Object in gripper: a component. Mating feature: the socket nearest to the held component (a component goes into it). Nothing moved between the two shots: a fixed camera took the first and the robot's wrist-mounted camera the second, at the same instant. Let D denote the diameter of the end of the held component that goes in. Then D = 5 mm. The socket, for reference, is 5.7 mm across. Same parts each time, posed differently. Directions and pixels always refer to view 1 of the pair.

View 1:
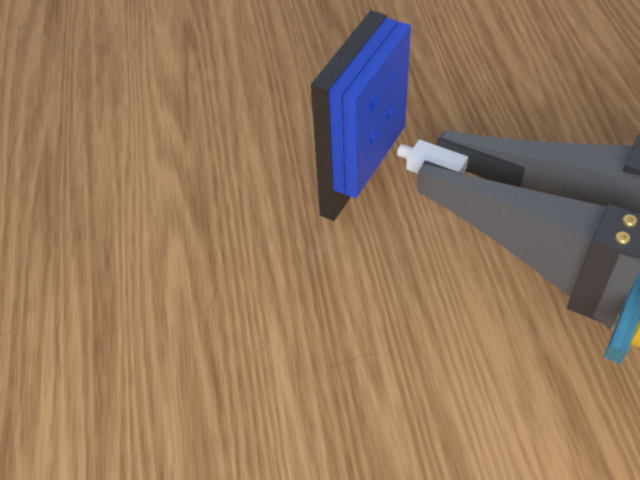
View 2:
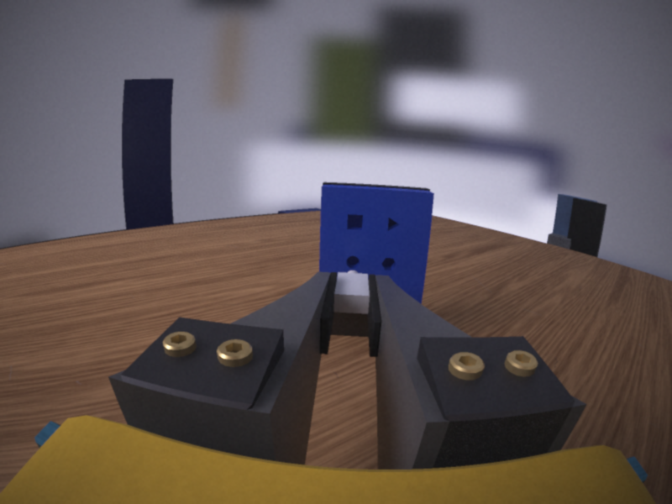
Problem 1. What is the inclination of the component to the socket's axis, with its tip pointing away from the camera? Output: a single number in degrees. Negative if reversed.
0

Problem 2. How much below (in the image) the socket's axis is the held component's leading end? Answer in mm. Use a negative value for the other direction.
+1.1

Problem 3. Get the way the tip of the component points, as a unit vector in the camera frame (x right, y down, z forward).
[-0.87, -0.36, 0.32]

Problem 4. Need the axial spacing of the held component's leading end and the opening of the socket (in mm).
11.9 mm

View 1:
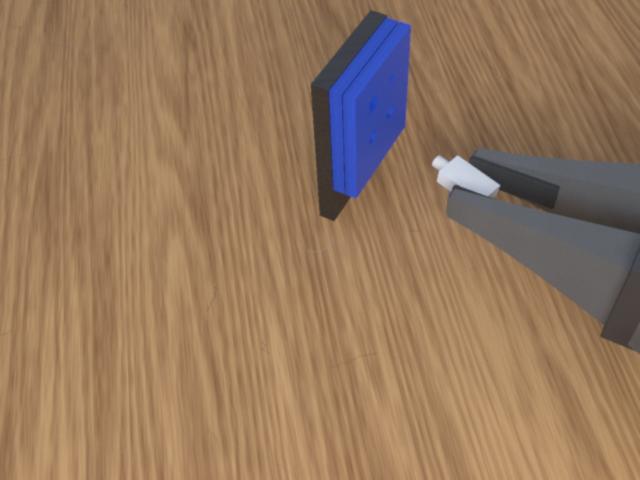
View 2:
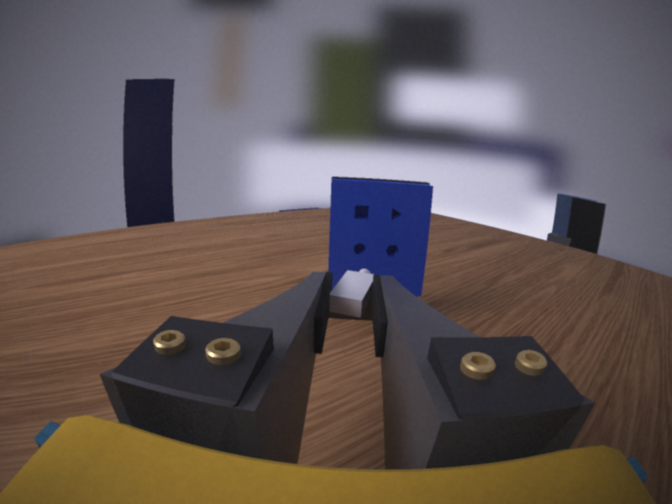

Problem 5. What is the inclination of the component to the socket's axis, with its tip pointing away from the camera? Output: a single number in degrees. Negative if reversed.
+6

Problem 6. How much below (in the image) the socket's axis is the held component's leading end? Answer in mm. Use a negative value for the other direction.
+0.4

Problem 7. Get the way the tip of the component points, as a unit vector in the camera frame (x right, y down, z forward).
[-0.72, -0.59, 0.38]

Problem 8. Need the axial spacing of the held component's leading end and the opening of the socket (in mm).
26.7 mm

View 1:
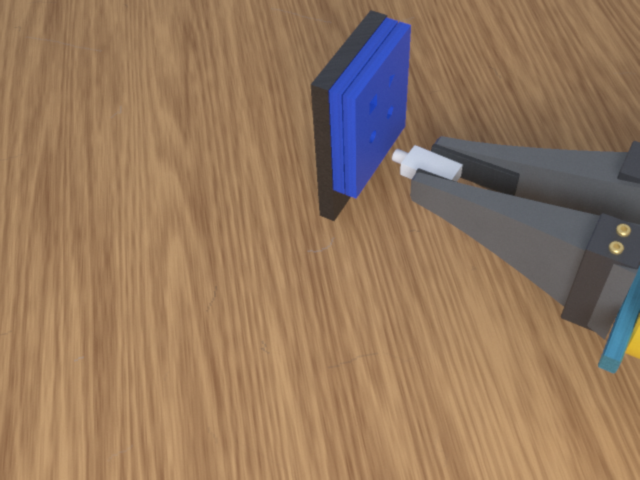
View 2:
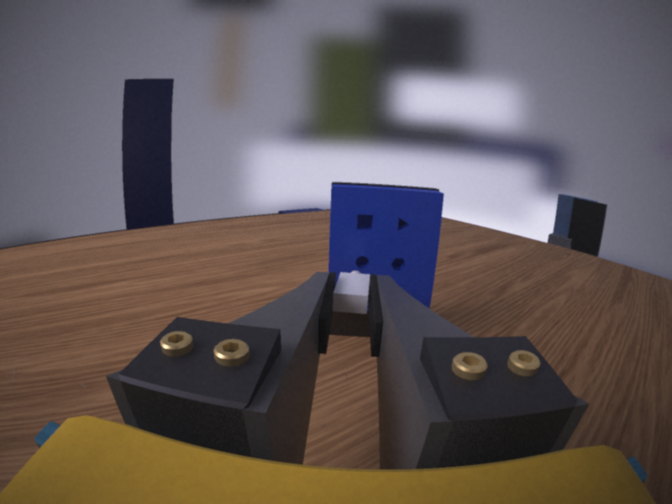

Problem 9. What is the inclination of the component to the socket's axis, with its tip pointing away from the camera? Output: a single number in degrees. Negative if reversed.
+3

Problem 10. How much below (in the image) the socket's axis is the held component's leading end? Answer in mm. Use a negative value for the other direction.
+3.6

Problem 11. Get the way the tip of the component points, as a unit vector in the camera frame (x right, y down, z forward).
[-0.84, -0.40, 0.36]

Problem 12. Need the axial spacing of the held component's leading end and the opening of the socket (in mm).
11.2 mm
